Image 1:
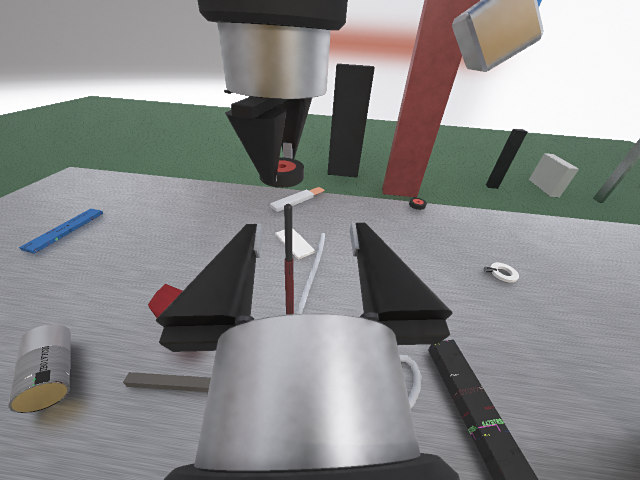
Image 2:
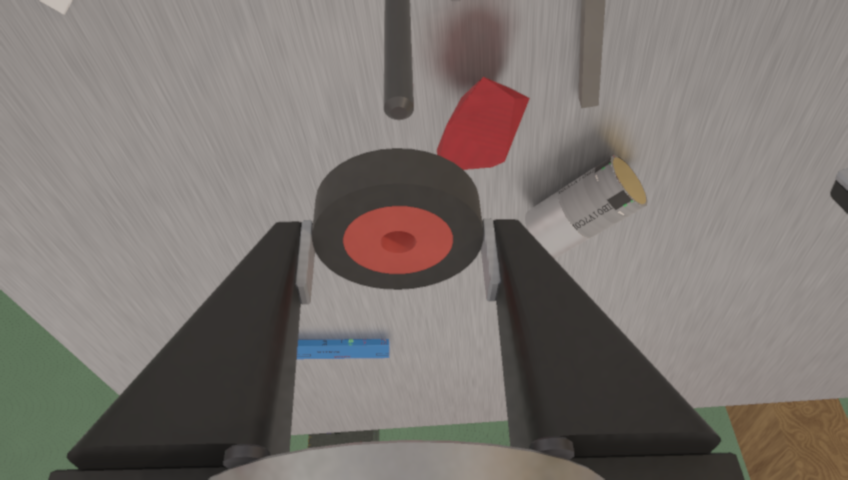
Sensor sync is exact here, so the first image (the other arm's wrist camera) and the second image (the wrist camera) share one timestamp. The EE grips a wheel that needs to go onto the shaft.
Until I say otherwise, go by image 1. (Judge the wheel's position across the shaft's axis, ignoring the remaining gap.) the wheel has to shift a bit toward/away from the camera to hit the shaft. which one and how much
toward, 1.9 mm
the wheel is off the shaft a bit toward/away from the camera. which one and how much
away, 1.9 mm
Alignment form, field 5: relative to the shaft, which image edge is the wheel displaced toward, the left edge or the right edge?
Left edge
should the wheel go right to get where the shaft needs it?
yes
